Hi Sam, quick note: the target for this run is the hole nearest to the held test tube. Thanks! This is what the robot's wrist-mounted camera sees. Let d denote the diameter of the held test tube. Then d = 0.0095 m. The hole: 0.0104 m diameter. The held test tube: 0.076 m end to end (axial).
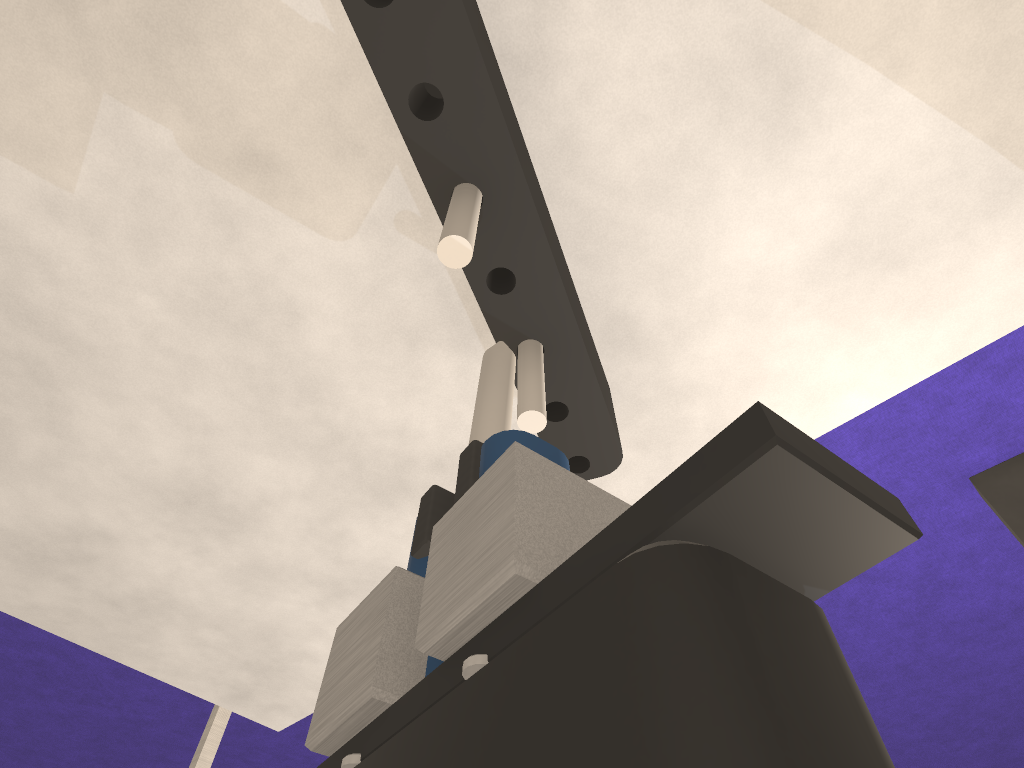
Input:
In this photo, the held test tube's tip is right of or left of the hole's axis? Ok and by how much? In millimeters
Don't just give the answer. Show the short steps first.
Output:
Tip at (501, 344), hole at (501, 281)
Gap along the axis ≈ 40.9 mm
Pushed straight in, it lands at (504, 282)
Its miss has a component of 3.5 px right
Scale that way ≈ 2.88 px/mm
Offset = 3.5 / 2.88 = 1.2 mm
Answer: right, 1.2 mm
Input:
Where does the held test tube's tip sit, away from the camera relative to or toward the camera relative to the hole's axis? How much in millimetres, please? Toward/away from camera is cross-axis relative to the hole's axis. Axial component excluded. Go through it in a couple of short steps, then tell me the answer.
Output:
Tip at (501, 344), hole at (501, 281)
Gap along the axis ≈ 40.9 mm
Pushed straight in, it lands at (504, 282)
Its miss has a component of 1.0 px away from the camera
Scale that way ≈ 2.62 px/mm
Offset = 1.0 / 2.62 = 0.4 mm
Answer: away, 0.4 mm
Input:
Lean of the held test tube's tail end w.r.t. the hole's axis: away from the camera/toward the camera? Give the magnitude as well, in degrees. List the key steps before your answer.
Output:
If it were straight, the held test tube would be seen about 32° from end-on
It's seen about 31° from end-on
Its tail end leans 32 - 31 = 1° toward the camera, so its tip points away from the camera
Answer: toward, 1 degree
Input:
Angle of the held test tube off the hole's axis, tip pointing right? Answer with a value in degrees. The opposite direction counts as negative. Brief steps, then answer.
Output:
Tip at (501, 344)
30 mm back along its center line: (493, 405)
If it were straight, that would be at (497, 407)
The difference has a component of 4.0 px left
At about 3.97 px/mm, that's 4.0 / 3.97 = 1.0 mm
Its tail end leans asin(1.0 / 30) = 2° that way, so its tip points right
Answer: +2
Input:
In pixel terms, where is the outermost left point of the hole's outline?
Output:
(486, 280)
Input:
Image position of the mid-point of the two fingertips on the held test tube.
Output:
(490, 491)
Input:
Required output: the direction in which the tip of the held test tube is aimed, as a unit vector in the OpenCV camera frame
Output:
[0.05, -0.57, 0.82]
